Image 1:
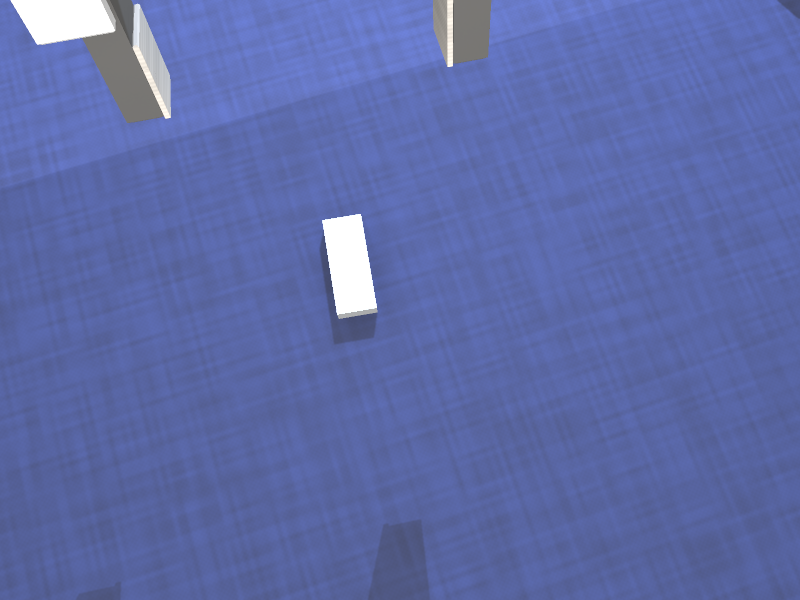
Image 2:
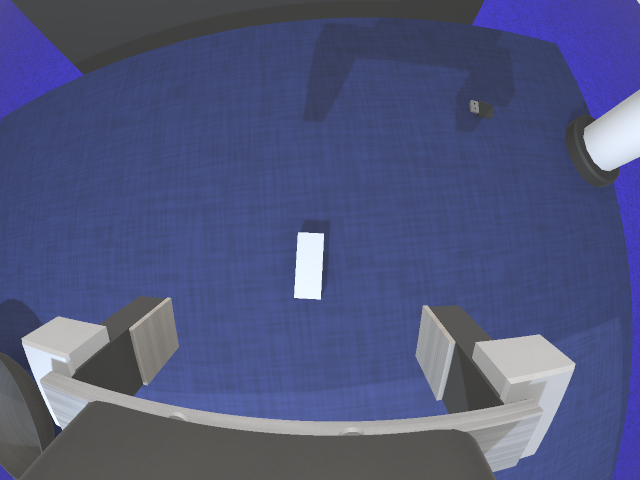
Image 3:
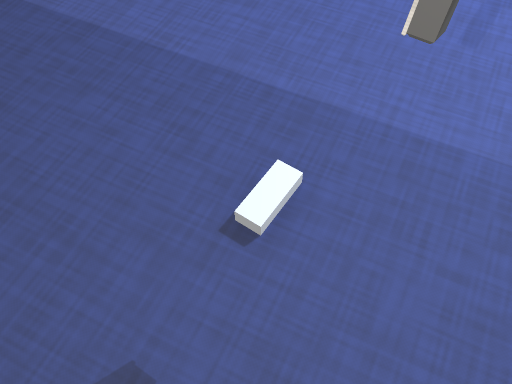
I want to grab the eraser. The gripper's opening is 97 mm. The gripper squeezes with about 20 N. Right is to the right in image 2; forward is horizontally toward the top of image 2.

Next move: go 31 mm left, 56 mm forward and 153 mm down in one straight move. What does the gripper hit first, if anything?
The table
